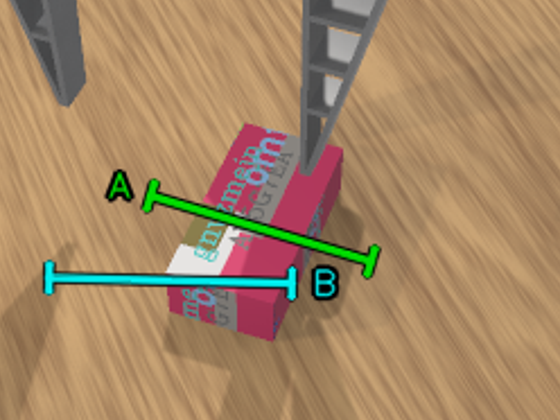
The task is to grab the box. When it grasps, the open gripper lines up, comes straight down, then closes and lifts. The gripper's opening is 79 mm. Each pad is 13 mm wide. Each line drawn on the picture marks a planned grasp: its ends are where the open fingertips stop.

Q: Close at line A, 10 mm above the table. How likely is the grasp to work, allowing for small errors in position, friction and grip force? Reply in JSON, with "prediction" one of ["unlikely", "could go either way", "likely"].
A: {"prediction": "likely"}
